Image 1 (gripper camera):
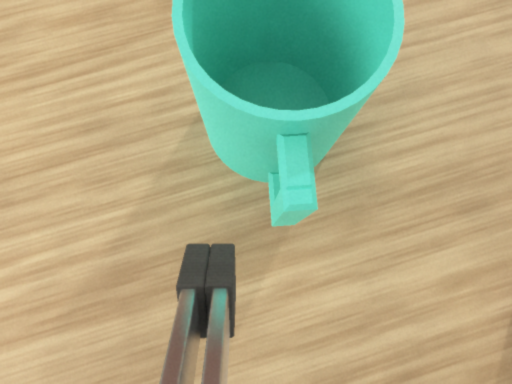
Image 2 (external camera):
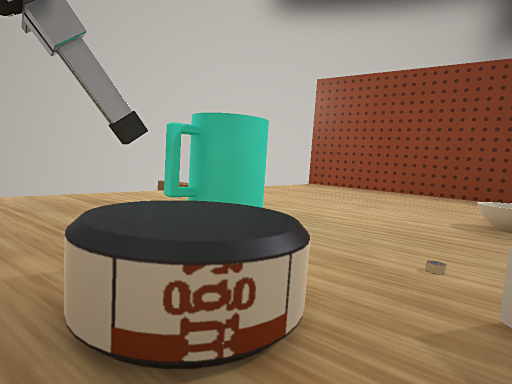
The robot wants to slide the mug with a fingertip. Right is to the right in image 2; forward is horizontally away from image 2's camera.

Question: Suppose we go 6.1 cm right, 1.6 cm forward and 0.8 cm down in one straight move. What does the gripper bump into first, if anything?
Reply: The mug
